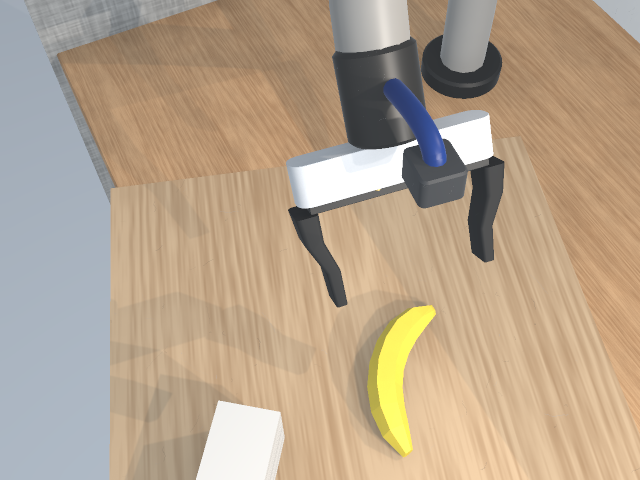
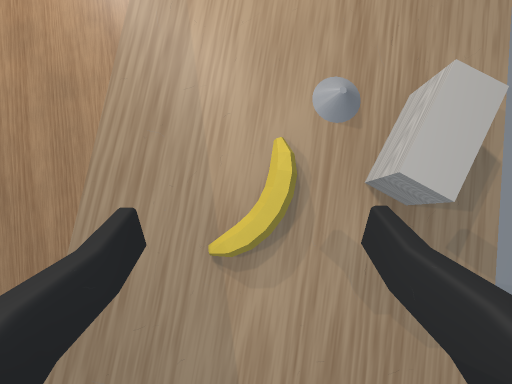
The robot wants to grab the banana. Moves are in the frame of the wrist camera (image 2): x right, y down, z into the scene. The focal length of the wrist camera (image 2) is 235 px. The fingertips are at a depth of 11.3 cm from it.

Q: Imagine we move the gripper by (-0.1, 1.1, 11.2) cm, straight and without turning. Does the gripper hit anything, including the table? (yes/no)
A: no

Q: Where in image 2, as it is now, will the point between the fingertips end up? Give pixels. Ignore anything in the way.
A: (254, 221)

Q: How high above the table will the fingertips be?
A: 2.3 cm

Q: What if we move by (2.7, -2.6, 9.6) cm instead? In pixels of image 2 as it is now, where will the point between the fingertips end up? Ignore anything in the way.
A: (284, 181)

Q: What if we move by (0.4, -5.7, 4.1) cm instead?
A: (260, 130)

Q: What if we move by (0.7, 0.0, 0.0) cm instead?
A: (269, 227)

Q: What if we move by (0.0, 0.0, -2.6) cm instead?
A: (253, 237)

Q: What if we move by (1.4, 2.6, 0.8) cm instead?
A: (281, 275)

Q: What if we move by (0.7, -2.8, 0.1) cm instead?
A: (268, 169)

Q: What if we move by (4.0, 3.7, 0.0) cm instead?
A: (337, 304)

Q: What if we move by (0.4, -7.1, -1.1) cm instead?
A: (263, 67)
